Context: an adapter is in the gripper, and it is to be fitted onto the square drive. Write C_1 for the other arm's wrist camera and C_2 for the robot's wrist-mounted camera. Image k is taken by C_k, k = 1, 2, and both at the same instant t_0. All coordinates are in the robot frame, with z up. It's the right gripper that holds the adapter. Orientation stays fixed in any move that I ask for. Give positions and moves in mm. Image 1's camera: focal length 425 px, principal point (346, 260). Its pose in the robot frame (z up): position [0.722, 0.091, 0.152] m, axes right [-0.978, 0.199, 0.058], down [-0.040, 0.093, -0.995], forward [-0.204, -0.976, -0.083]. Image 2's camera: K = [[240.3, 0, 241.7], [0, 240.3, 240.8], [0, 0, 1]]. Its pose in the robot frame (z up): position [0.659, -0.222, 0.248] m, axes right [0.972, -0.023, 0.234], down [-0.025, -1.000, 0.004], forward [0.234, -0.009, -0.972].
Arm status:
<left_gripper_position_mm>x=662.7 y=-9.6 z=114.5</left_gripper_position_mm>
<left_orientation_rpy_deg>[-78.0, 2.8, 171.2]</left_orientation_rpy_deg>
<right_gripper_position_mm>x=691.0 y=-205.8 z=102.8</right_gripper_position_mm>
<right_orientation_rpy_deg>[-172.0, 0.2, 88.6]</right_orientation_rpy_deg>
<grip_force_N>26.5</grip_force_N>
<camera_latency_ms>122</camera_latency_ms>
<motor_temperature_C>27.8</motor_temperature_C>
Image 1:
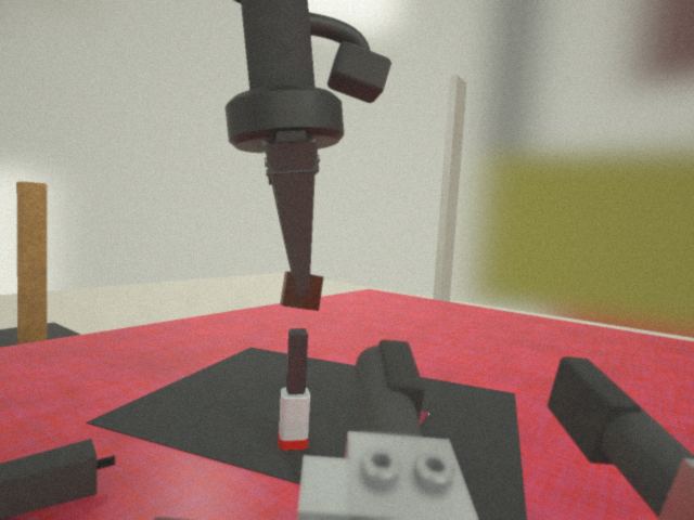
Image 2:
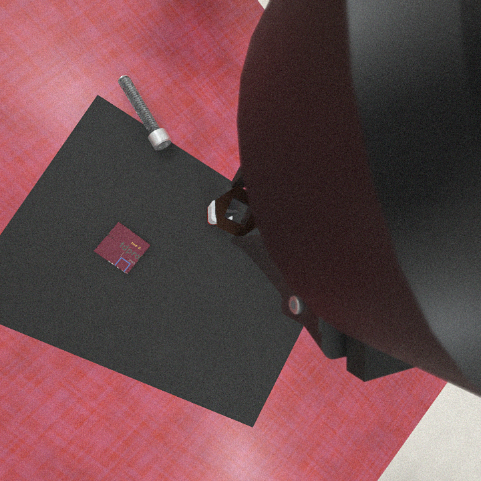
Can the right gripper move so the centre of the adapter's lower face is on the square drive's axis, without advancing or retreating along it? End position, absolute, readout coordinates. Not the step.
x=691.3 y=-199.0 z=102.8
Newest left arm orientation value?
[-78.0, 2.8, 171.2]
